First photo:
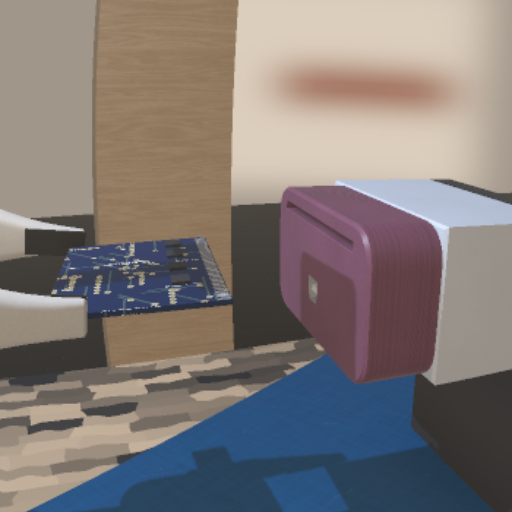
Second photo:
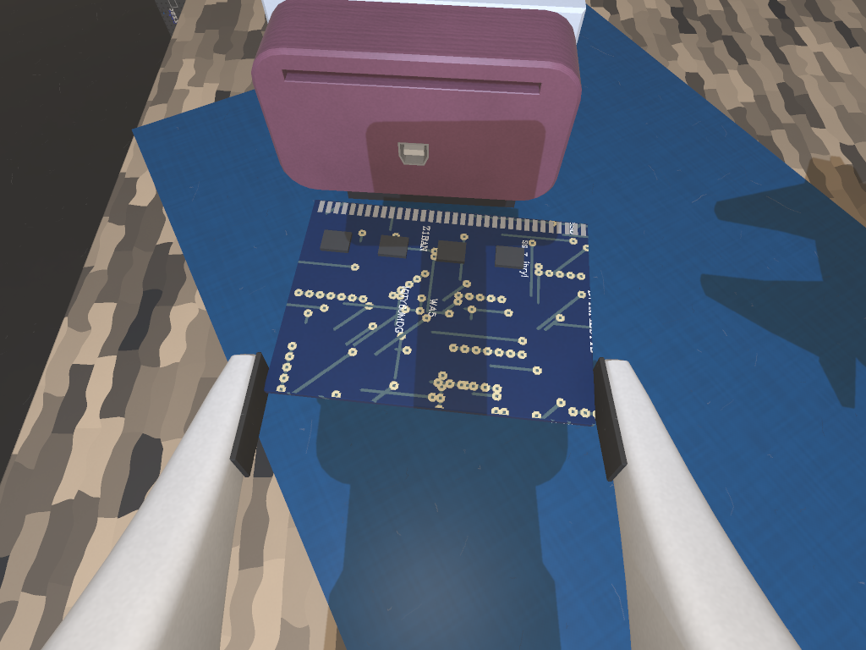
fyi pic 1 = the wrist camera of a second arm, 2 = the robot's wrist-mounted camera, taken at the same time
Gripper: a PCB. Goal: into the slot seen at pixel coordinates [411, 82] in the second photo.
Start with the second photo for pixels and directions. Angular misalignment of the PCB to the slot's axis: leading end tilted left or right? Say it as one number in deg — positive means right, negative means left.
+2
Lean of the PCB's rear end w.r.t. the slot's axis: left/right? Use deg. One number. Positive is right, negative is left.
-2
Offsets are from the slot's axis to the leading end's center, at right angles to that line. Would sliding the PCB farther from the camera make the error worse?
Yes
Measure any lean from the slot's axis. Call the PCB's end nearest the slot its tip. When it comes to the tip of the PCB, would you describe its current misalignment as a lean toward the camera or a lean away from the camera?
Toward
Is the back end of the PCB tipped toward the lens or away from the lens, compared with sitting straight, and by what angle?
Away from the lens, 2°
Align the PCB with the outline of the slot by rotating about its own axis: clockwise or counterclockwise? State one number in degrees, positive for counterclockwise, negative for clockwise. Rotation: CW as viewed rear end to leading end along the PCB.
0
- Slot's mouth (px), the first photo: (314, 222)
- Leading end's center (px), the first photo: (216, 264)
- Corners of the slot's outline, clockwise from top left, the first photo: (286, 199), (352, 242), (352, 252), (286, 207)
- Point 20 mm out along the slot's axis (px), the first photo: (259, 224)
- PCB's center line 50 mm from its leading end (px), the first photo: (63, 278)
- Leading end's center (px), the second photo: (450, 213)
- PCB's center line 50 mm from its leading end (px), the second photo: (428, 401)
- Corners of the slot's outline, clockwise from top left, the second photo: (281, 70), (541, 83), (539, 94), (284, 81)
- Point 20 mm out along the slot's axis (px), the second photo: (404, 132)
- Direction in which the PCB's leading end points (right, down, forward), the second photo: [0.10, -0.89, 0.45]
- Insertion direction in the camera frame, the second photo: [0.06, -0.87, 0.49]
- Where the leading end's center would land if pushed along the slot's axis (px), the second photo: (456, 113)
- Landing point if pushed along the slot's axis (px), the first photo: (325, 257)
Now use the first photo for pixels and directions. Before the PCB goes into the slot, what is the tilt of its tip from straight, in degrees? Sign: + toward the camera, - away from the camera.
+3°
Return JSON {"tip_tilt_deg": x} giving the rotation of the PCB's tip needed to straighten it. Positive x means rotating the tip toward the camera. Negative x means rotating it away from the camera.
{"tip_tilt_deg": -3}
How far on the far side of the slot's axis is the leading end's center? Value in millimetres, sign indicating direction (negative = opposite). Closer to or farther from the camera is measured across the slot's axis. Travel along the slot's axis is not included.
-9.9
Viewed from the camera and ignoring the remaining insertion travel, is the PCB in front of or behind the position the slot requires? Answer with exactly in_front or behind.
in_front
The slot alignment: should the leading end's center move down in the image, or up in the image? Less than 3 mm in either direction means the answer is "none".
Up
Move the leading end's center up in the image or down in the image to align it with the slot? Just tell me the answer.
Up
